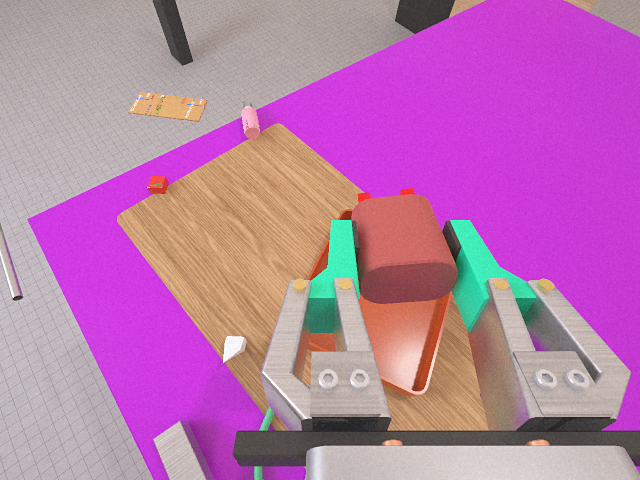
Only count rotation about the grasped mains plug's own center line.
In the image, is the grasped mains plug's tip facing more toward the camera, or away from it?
away

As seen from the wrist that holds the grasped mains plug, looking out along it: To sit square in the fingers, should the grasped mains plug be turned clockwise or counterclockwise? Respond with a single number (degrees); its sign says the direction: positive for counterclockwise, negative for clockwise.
-7

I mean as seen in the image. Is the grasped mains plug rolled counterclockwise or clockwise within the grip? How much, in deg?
counterclockwise, 7 degrees

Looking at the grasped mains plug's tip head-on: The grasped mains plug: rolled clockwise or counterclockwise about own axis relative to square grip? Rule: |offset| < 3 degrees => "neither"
clockwise
